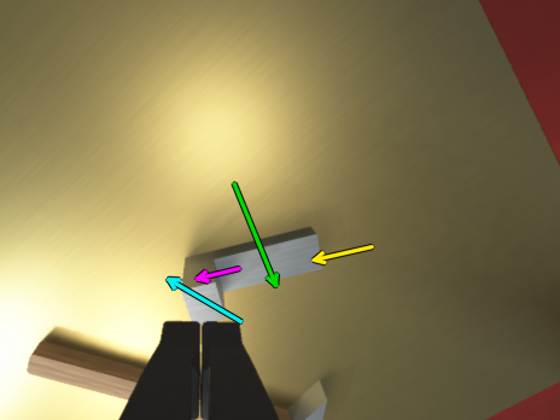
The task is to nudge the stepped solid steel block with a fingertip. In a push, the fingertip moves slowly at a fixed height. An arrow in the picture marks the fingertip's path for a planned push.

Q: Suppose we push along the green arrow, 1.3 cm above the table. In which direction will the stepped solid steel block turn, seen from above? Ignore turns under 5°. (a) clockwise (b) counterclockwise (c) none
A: a
